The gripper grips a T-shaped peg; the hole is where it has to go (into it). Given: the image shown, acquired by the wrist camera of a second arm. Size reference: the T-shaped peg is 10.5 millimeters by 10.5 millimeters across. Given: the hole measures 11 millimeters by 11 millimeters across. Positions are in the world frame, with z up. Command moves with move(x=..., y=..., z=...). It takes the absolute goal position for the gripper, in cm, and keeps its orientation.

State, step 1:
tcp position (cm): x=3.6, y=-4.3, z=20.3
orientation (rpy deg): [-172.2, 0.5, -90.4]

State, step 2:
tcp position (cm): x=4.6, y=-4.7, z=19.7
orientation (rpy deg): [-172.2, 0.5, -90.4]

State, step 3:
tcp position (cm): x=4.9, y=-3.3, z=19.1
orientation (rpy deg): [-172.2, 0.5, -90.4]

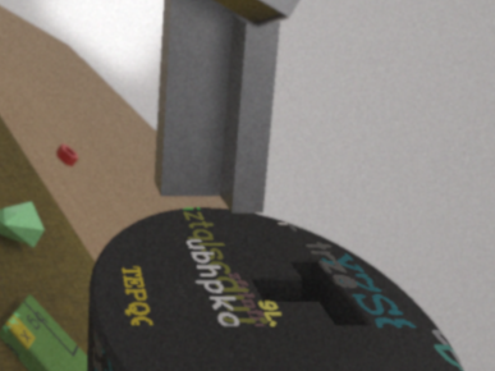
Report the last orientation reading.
[-172.2, 0.5, -90.4]
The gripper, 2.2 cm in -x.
move(x=2.7, y=-3.3, z=19.1)
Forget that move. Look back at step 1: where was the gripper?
x=3.6, y=-4.3, z=20.3
